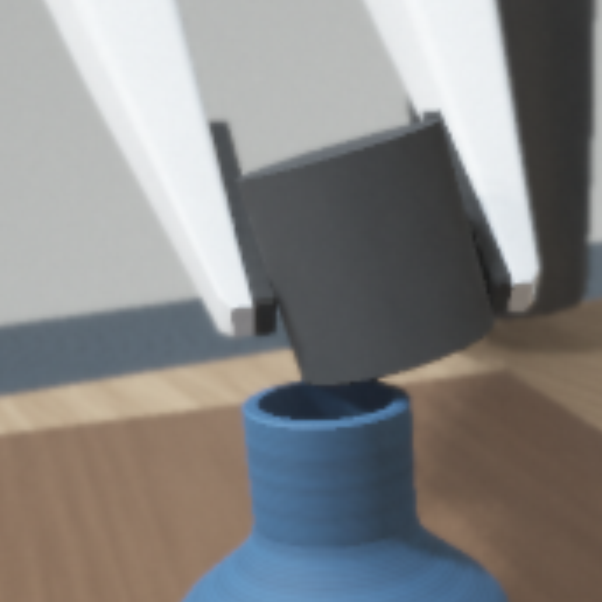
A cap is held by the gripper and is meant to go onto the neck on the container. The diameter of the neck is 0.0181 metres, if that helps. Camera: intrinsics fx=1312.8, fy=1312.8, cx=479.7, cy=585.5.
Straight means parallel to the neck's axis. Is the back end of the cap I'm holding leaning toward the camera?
No.

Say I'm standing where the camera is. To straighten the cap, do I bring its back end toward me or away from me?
Toward

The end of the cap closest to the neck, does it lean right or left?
It leans right.

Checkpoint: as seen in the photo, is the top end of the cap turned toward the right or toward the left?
left

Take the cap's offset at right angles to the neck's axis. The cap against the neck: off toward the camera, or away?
away

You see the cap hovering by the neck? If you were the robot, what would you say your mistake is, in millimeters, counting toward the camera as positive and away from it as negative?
-8 mm

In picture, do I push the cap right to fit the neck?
No

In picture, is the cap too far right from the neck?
Yes
